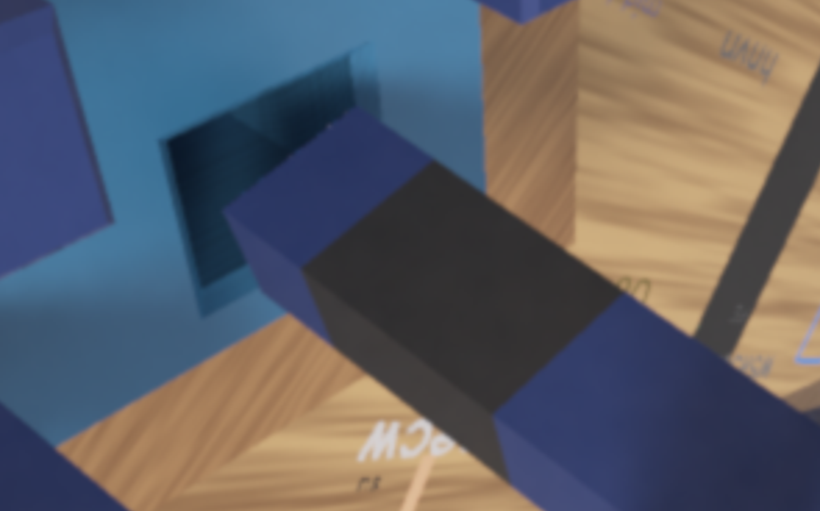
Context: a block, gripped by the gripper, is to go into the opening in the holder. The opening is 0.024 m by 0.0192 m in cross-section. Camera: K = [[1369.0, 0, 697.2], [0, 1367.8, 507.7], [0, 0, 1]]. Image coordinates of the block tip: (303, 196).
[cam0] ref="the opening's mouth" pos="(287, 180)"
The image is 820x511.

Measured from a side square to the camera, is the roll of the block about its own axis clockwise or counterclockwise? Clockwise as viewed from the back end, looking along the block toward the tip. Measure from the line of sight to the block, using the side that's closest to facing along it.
clockwise
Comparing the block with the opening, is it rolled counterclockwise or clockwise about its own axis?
counterclockwise
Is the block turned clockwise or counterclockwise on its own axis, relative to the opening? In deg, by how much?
counterclockwise, 14 deg
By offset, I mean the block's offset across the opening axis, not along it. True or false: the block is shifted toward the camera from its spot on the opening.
True
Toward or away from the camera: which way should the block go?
Away from the camera
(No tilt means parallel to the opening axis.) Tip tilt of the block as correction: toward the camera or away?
As correction, the tip should be tilted 4° away from the camera.
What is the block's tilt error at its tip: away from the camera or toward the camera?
The tip is off by 4° toward the camera.
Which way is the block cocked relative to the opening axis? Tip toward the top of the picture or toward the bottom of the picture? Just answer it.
up
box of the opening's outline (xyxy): [178, 62, 378, 297]
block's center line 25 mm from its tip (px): (468, 318)
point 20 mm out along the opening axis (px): (412, 261)
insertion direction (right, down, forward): [-0.77, -0.51, 0.38]
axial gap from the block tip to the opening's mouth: 5.0 mm
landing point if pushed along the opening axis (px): (272, 176)
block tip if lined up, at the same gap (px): (317, 199)
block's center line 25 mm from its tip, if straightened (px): (467, 303)
